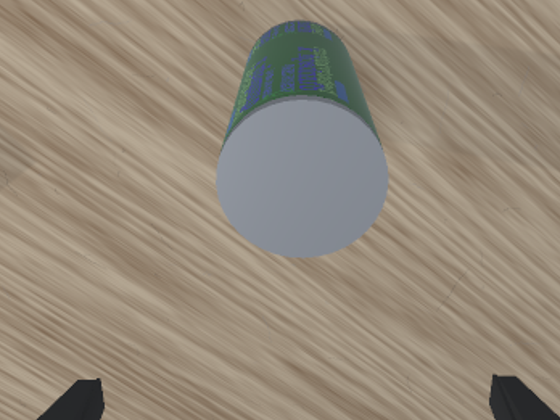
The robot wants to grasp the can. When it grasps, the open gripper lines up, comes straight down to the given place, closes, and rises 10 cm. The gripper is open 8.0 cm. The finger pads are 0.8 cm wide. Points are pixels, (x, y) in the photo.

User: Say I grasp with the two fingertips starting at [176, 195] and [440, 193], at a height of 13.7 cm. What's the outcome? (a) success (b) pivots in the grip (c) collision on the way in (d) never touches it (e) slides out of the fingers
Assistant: d
